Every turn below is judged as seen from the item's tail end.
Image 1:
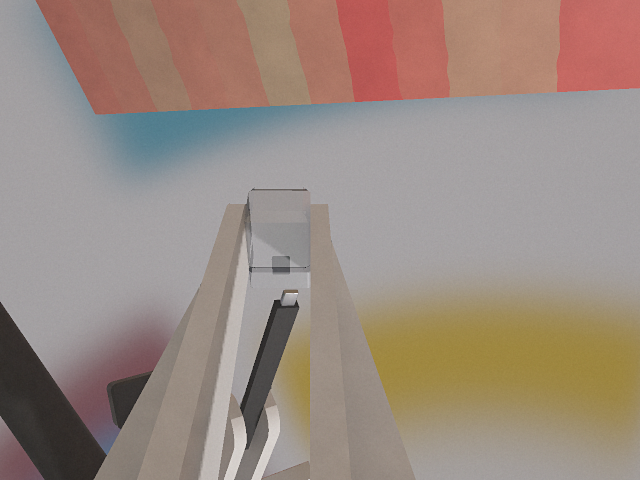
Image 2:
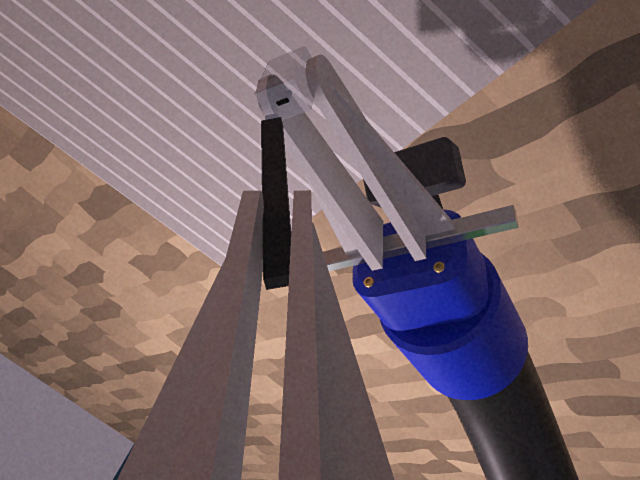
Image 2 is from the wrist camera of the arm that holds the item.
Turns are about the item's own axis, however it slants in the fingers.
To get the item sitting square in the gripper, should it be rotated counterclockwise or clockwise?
clockwise
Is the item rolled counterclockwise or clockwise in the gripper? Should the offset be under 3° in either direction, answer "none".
counterclockwise
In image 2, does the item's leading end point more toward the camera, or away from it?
away
